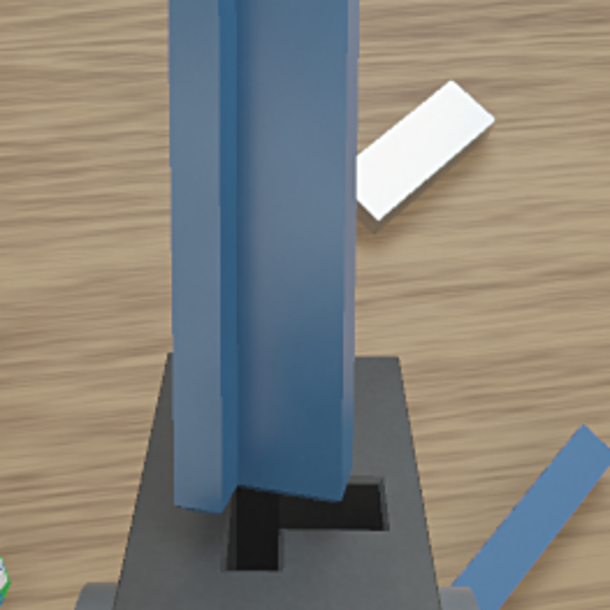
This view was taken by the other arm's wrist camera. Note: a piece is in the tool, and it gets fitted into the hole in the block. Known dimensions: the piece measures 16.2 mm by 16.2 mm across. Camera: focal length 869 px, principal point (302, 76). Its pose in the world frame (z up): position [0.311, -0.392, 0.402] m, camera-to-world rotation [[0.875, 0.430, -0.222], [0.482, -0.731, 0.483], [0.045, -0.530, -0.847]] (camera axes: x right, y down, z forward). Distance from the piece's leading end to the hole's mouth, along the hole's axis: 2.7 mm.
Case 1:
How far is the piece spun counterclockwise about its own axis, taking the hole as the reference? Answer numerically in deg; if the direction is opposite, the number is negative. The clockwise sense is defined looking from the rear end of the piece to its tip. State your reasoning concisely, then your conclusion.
Across its tip, its midline runs from (212, 471) to (337, 491)
Matched to the hole, that would run from (208, 481) to (338, 481)
So it's rolled about 15° clockwise
Answer: -15
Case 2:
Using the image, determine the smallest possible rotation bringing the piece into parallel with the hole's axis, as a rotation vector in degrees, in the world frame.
[11, 7, 0]
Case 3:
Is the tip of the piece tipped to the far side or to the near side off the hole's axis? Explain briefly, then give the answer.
If it were straight, the piece would be seen about 45° from end-on
It's seen about 57° from end-on
Its rear end leans 57 - 45 = 12° to the far side, so its tip points to the near side
Answer: Near side
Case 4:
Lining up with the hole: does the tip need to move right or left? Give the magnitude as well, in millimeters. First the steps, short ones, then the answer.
Tip at (273, 481), hole at (306, 501)
Gap along the axis ≈ 2.7 mm
Pushed straight in, it lands at (273, 500)
Its miss has a component of 33.4 px left
Scale that way ≈ 9.13 px/mm
Offset = 33.4 / 9.13 = 3.7 mm
Answer: Right, 3.7 mm
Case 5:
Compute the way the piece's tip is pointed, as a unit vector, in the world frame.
[0.39, -0.66, -0.64]
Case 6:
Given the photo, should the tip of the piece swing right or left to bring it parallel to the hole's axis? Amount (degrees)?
Left, 1°
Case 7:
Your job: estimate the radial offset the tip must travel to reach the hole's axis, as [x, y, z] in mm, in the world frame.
[3.3, 1.6, 0.1]
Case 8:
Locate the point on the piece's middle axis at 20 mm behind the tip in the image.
(273, 304)
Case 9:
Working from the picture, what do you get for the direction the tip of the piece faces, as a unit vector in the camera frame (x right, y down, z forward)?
[-0.01, 0.99, 0.13]
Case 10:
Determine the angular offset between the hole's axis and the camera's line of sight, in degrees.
44°
